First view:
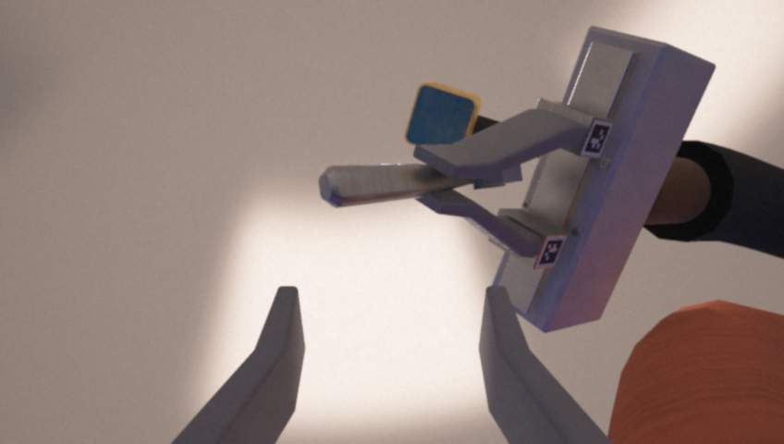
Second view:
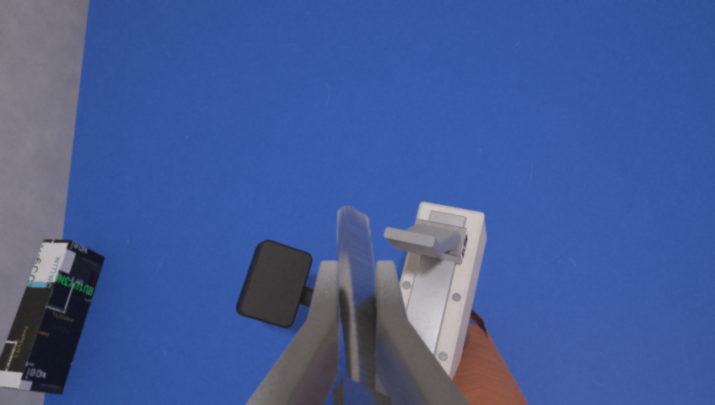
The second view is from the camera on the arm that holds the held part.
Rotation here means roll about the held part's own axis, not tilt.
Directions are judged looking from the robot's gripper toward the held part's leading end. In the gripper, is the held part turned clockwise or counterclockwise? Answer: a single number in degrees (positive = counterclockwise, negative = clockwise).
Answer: -31
